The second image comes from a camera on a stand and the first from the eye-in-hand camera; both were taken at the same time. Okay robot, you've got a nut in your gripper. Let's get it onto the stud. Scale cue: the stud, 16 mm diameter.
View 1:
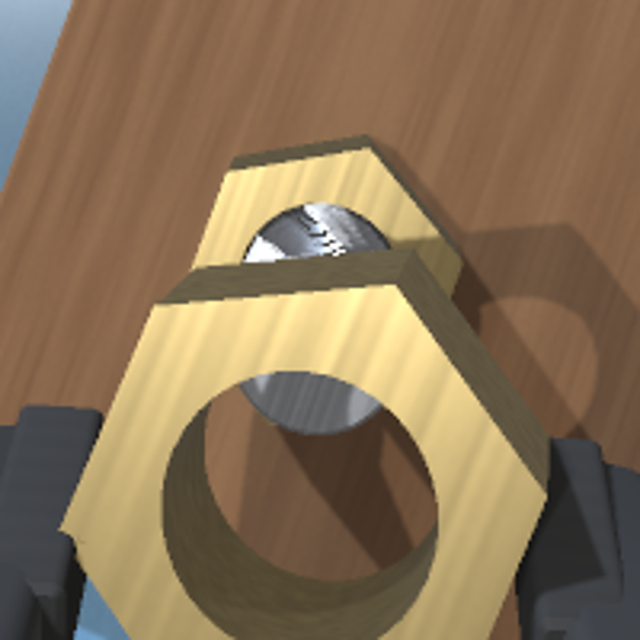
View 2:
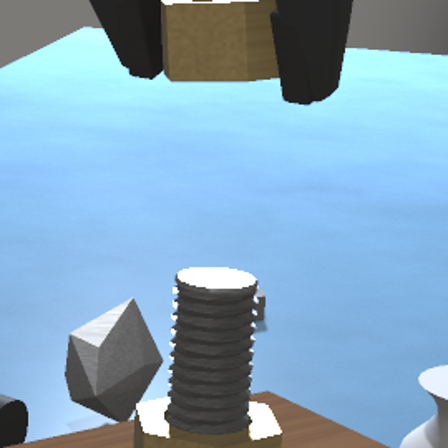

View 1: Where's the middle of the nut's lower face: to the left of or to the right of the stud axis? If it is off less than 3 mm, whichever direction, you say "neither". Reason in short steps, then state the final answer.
Leading end at (327, 451), stud at (317, 346)
Gap along the axis ≈ 37.6 mm
Pushed straight on, it lands at (328, 330)
Its miss has a component of 11.1 px to the right
Scale that way ≈ 11.5 px/mm
Offset = 11.1 / 11.5 = 1.0 mm
Answer: neither

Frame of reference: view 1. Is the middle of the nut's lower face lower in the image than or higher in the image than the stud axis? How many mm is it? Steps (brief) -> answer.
Leading end at (327, 451), stud at (317, 346)
Gap along the axis ≈ 37.6 mm
Pushed straight on, it lands at (328, 330)
Its miss has a component of 15.9 px toward the top of the picture
Scale that way ≈ 11.75 px/mm
Offset = 15.9 / 11.75 = 1.4 mm
Answer: Higher, 1.4 mm

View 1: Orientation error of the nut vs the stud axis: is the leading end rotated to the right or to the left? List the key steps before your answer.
Leading end at (327, 451)
10 mm back along its center line: (306, 496)
If it were straight, that would be at (326, 496)
The difference has a component of 20.1 px to the left
At about 16.28 px/mm, that's 20.1 / 16.28 = 1.2 mm
Its rear end leans asin(1.2 / 10) = 7° that way, so its leading end points to the right
Answer: Right
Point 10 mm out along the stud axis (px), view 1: (316, 373)
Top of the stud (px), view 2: (216, 277)
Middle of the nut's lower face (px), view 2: (238, 74)
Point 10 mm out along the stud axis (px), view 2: (219, 224)
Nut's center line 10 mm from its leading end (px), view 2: (235, 18)
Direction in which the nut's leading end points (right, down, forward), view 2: [0.05, 0.99, 0.16]
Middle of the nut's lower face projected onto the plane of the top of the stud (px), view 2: (224, 277)
